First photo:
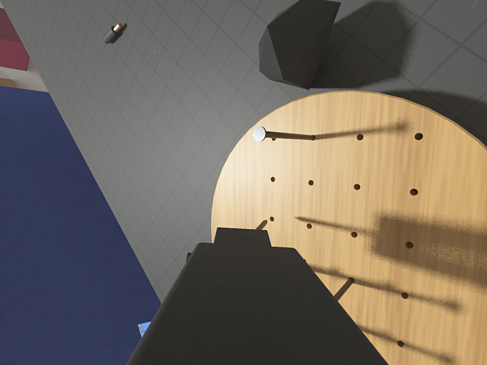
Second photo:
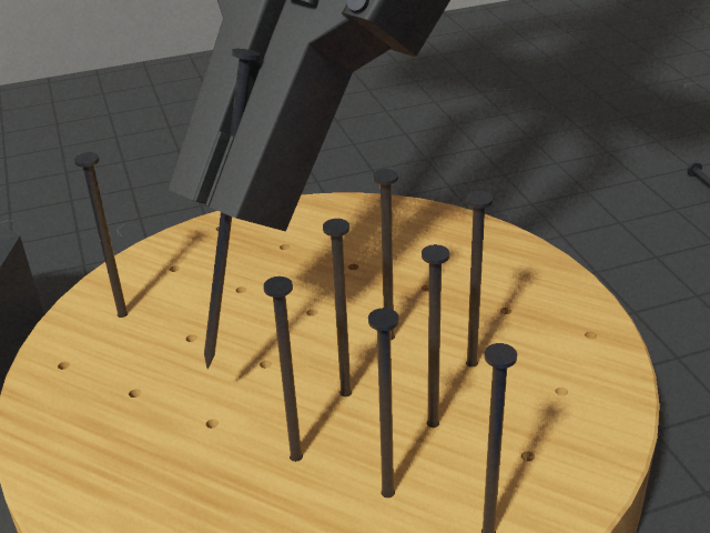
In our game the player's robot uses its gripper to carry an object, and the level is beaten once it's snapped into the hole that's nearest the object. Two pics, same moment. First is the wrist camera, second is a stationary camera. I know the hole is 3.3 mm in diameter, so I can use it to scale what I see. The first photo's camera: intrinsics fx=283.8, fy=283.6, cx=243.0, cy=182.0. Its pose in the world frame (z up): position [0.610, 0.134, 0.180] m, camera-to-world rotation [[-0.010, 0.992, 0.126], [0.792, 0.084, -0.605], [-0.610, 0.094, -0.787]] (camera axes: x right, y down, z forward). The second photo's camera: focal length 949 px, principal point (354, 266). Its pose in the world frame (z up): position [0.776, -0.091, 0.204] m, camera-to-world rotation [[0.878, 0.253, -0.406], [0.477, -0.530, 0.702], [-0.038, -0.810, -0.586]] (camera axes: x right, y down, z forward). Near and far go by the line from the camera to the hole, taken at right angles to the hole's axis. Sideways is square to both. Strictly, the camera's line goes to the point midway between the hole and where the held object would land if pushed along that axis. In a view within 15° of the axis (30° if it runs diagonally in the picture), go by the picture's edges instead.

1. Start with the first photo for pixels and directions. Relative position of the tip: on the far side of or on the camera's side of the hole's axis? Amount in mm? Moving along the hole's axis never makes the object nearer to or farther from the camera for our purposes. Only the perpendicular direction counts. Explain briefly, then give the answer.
The first photo: tip at (267, 220), hole at (271, 219)
The second photo: tip at (207, 368), hole at (212, 423)
Let g be the gap along the axis, d the offset away from the first photo's camera, and s the offset downward in the first photo
s ≈ -0.4 mm
In the first photo it looks 2.9 mm out along the axis: 0.57 g + 0.82 d = 2.9
In the second photo it looks 13.8 mm out along the axis: 0.72 g - 0.67 d - 0.2 s = 13.8
Solving: g = 13.6 mm, d = -5.9 mm
Final answer: 5.9 mm to the camera's side

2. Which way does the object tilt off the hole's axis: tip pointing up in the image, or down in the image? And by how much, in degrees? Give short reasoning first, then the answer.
Tip at (267, 220)
10 mm back along its center line: (261, 225)
If it were straight, that would be at (257, 223)
The difference has a component of 3.5 px down in the image
At about 1.83 px/mm, that's 3.5 / 1.83 = 1.9 mm
Its rear end leans asin(1.9 / 10) = 11° that way, so its tip points up in the image
Final answer: 11° up

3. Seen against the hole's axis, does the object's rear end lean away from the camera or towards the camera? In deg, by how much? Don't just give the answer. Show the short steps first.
Tip at (267, 220)
10 mm back along its center line: (261, 225)
If it were straight, that would be at (257, 223)
The difference has a component of 3.2 px towards the camera
At about 1.44 px/mm, that's 3.2 / 1.44 = 2.2 mm
Its rear end leans asin(2.2 / 10) = 13° that way, so its tip points away from the camera
Final answer: 13° towards

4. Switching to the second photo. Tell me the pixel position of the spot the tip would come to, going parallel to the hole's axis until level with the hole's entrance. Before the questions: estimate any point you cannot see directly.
(214, 407)

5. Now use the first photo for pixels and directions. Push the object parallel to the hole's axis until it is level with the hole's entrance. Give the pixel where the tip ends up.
(279, 215)
